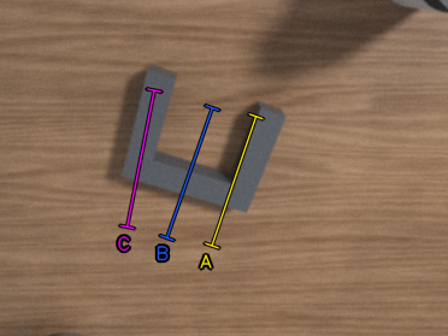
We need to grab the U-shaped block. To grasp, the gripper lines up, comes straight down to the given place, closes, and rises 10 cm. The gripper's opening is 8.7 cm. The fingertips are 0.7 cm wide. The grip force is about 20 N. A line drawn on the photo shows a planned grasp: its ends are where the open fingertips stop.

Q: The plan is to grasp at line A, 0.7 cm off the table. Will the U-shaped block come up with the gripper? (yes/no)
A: no
